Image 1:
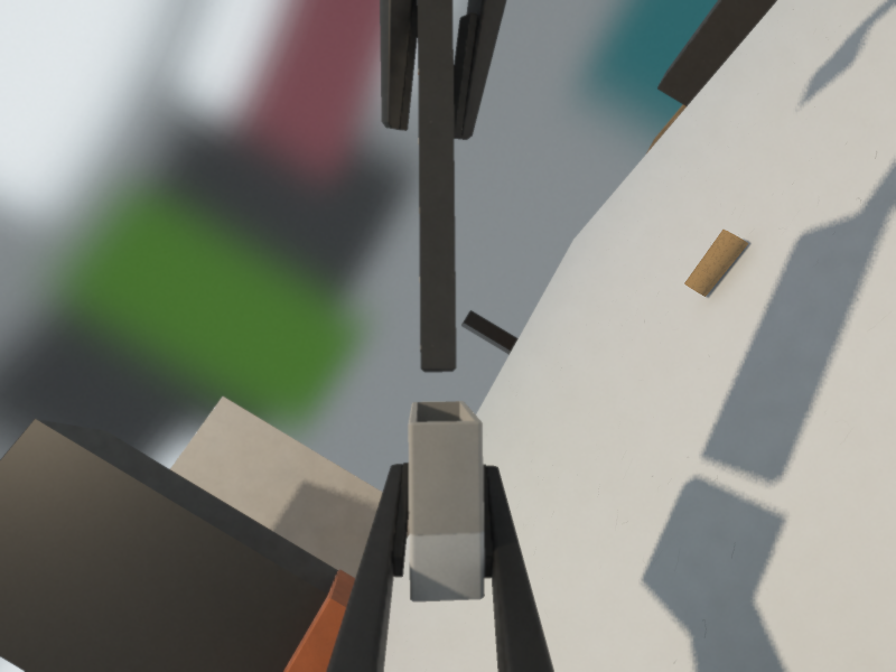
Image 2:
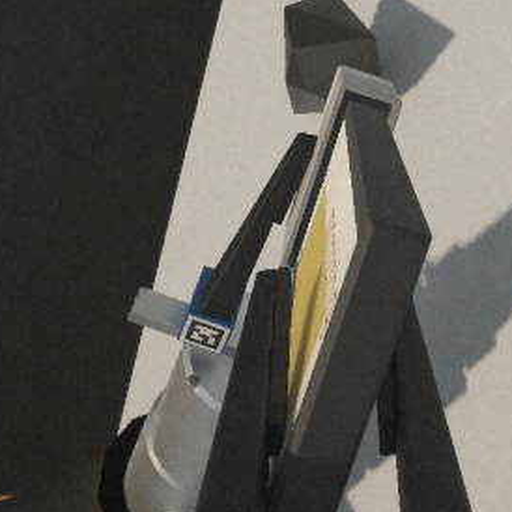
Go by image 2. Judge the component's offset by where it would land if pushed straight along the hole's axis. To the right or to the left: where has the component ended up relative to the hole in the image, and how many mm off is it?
To the left, 1 mm

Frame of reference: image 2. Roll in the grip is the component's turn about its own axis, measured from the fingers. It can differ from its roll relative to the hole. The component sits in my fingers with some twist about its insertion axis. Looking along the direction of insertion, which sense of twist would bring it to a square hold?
Counterclockwise

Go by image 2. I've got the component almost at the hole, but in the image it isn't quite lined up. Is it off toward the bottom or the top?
top

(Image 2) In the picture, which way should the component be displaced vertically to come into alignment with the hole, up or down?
Down

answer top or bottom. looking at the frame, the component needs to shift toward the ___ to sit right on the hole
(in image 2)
bottom
